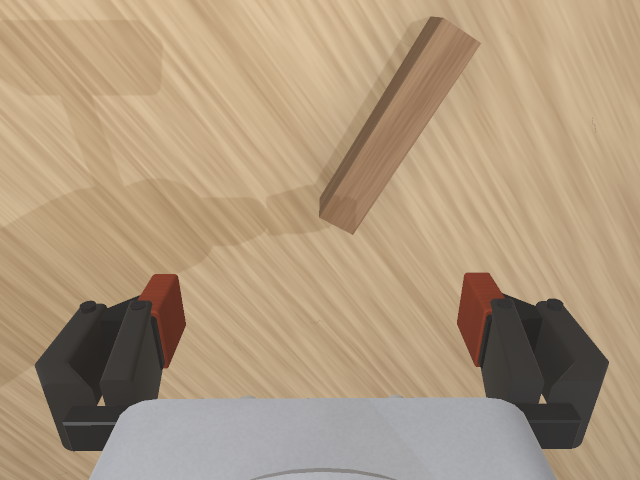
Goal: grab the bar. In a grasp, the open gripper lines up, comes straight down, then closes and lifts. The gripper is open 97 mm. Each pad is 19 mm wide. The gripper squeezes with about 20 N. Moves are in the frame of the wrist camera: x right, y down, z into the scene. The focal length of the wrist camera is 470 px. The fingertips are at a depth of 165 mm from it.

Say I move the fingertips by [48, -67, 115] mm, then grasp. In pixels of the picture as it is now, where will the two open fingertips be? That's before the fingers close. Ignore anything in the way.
[319, 163] and [482, 162]

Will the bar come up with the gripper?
Yes.
